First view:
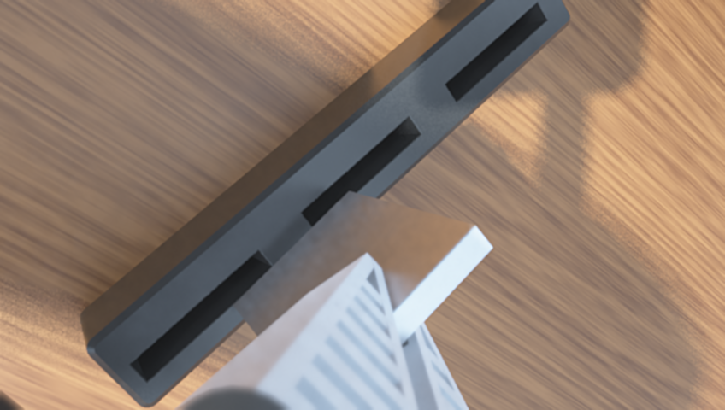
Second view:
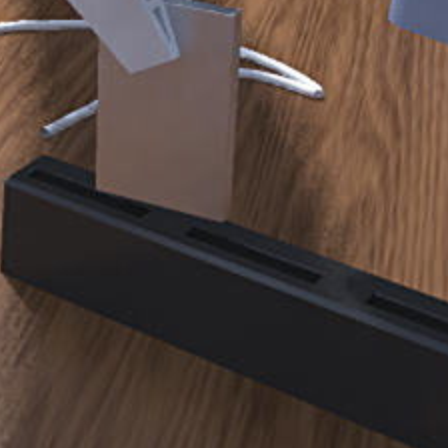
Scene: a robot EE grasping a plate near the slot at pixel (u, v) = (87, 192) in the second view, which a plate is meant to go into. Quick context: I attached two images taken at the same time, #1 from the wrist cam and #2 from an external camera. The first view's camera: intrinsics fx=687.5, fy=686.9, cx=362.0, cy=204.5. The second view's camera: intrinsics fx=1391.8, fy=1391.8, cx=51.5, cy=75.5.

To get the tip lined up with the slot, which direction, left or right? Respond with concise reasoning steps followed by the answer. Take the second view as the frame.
Tip at (161, 202), slot at (87, 192)
Gap along the axis ≈ 7.8 mm
Pushed straight in, it lands at (159, 224)
Its miss has a component of 74.4 px right
Scale that way ≈ 3.22 px/mm
Offset = 74.4 / 3.22 = 23.1 mm
So: left

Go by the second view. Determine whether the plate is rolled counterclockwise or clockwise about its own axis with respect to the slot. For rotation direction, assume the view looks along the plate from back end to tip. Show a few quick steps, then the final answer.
Across its tip, its midline runs from (100, 186) to (226, 218)
Matched to the slot, that would run from (102, 184) to (224, 220)
So it's rolled about 4° counterclockwise
So: counterclockwise

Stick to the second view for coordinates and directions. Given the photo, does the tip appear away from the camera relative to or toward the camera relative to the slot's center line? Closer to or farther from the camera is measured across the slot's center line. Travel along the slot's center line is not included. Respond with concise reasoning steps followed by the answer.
The second view: tip at (161, 202), slot at (87, 192)
The first view: tip at (299, 254), slot at (204, 314)
Let g be the gap along the axis, d the offset away from the second view's camera, and s the offset to the right in the second view
s ≈ 23.1 mm
In the second view it looks -1.2 mm out along the axis: 0.87 g + 0.49 d - 0.01 s = -1.2
In the first view it looks 5.7 mm out along the axis: 0.3 g - 0.85 d - 0.43 s = 5.7
Solving: g = 7.7 mm, d = -15.7 mm
So: toward

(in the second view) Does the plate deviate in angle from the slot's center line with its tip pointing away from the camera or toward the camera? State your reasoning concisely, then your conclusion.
Tip at (161, 202)
50 mm back along its center line: (167, 48)
If it were straight, that would be at (177, 51)
The difference has a component of 2.5 px away from the camera
At about 1.37 px/mm, that's 2.5 / 1.37 = 1.8 mm
Its back end leans asin(1.8 / 50) = 2° that way, so its tip points toward the camera
So: toward

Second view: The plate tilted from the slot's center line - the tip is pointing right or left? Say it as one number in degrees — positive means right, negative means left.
3

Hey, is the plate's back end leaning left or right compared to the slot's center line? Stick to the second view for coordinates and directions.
left

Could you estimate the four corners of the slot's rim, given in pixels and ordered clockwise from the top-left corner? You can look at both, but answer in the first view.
(129, 364), (258, 249), (273, 267), (147, 381)

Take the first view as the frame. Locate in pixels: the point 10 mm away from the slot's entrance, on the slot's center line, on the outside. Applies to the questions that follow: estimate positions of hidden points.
(213, 322)

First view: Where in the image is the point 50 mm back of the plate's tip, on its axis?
(372, 300)

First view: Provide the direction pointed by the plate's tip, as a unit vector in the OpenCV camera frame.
[-0.37, -0.11, 0.92]

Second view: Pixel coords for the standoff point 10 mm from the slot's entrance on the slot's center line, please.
(89, 164)

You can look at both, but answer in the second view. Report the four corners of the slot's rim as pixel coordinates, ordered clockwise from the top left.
(26, 174), (37, 167), (151, 209), (140, 218)

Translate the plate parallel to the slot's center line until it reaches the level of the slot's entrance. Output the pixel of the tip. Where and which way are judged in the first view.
(289, 250)

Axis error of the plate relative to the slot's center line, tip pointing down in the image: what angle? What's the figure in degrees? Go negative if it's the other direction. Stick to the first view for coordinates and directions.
-2

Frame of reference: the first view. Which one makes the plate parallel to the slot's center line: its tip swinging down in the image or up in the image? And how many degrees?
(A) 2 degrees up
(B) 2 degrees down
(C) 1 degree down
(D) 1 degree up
B
